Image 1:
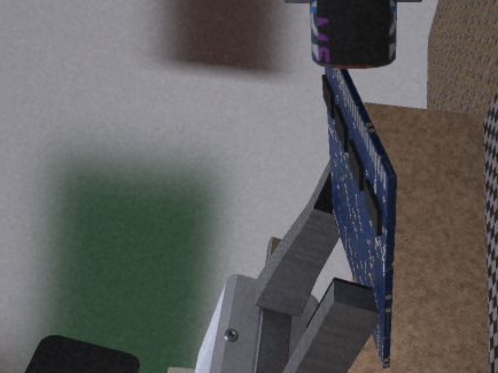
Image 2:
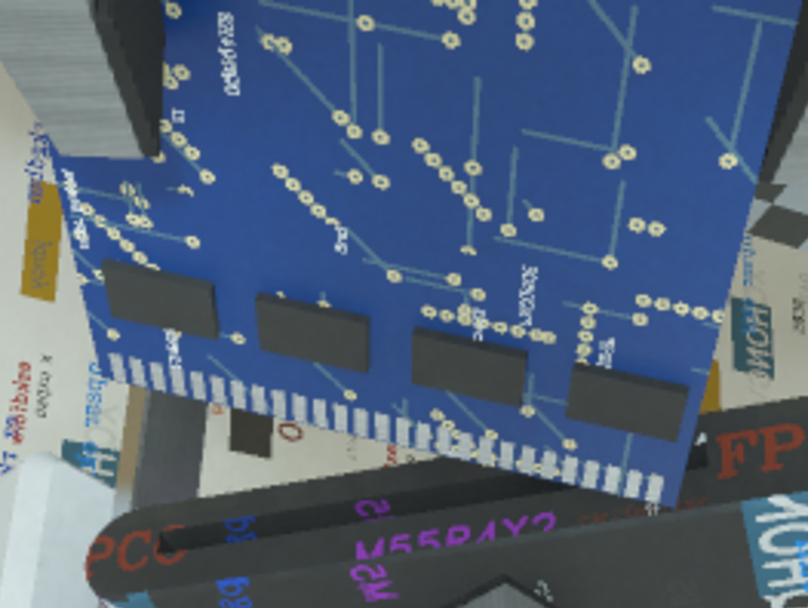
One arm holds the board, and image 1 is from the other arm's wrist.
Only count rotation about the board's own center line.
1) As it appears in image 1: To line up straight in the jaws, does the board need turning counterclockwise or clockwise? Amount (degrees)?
13° clockwise
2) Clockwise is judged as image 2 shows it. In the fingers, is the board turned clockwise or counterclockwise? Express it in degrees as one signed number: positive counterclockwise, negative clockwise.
-13
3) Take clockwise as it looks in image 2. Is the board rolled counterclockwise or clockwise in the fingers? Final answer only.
Clockwise
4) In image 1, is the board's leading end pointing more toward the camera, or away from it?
Toward
